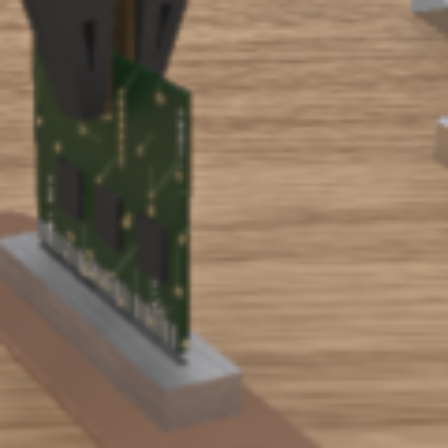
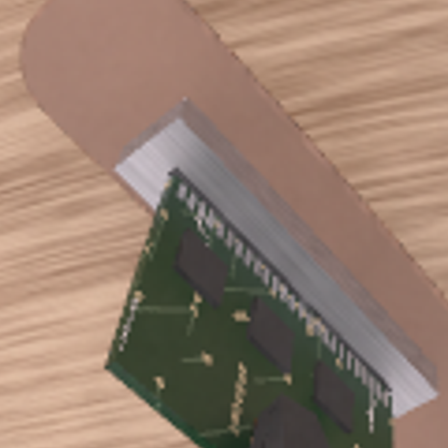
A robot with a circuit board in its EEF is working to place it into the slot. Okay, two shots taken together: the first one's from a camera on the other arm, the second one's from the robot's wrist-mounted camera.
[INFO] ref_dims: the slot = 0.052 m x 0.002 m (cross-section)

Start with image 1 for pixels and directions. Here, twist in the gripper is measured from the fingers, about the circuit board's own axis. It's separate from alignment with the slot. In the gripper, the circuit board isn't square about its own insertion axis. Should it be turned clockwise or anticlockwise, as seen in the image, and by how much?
anticlockwise, 13°

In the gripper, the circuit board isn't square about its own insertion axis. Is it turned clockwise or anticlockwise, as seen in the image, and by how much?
clockwise, 13°
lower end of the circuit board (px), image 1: (106, 290)
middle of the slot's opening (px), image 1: (107, 298)
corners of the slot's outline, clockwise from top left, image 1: (37, 245), (47, 243), (190, 363), (178, 365)
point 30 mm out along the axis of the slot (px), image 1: (105, 122)
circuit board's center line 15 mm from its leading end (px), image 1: (105, 203)
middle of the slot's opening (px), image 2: (288, 289)
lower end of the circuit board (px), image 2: (288, 295)
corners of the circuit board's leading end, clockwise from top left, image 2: (169, 183), (178, 176), (390, 393), (382, 397)
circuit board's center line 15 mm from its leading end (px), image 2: (281, 360)
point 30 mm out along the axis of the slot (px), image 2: (272, 428)
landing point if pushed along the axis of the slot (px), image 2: (289, 289)
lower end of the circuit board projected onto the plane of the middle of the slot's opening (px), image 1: (106, 298)
